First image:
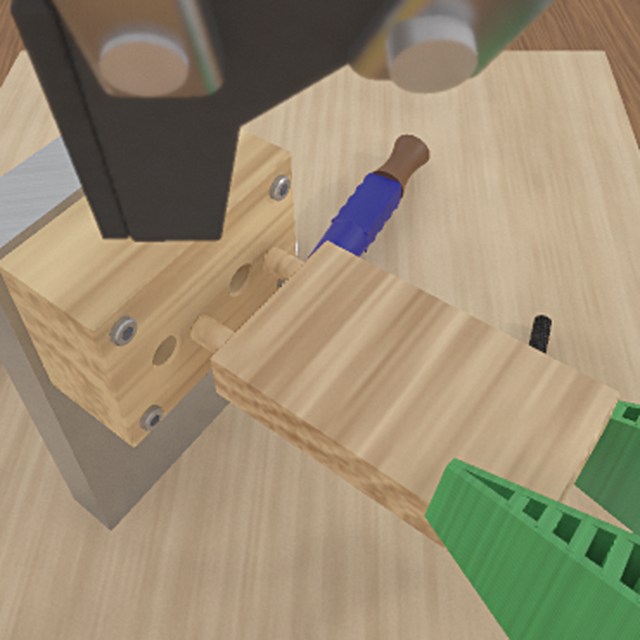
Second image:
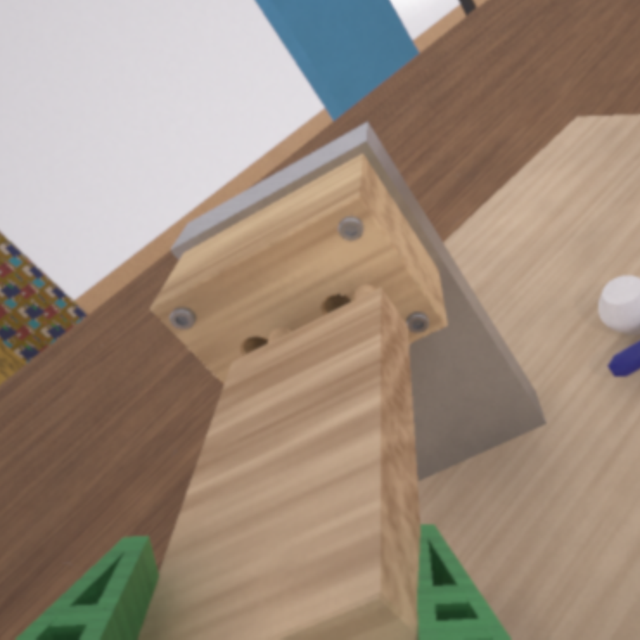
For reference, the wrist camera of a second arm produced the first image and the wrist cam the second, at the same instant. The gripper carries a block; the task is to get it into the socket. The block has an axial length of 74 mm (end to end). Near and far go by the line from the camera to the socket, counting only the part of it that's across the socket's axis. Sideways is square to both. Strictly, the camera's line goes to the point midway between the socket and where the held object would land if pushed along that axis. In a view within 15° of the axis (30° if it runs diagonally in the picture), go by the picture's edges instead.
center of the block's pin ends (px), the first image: (234, 290)
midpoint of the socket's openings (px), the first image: (205, 314)
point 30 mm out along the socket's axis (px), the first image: (322, 388)
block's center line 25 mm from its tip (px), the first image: (331, 348)
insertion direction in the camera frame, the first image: [-0.78, -0.41, 0.47]
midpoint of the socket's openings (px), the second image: (297, 328)
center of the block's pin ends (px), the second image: (324, 314)
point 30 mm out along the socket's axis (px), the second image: (277, 423)
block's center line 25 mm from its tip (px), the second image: (312, 389)
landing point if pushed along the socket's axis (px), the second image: (324, 311)
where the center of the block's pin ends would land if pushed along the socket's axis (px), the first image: (230, 288)
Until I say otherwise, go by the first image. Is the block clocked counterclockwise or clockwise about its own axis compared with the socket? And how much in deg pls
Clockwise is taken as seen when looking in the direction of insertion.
1° clockwise
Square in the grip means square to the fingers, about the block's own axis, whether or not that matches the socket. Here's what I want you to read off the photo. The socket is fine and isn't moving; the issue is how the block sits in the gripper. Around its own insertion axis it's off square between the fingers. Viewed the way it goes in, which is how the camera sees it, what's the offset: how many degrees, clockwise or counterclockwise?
31 degrees counterclockwise
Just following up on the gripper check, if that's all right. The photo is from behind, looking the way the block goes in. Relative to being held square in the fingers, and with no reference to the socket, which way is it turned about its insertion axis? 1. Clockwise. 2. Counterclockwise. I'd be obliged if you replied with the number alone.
2
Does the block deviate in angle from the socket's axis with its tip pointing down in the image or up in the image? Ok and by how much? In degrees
0°
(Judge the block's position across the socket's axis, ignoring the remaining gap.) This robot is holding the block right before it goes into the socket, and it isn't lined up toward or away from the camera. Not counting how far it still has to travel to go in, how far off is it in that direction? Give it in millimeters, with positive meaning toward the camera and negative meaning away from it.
-3 mm
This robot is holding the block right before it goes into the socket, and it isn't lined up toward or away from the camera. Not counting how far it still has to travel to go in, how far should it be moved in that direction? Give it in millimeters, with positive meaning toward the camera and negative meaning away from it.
+3 mm
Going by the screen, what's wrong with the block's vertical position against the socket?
It's high
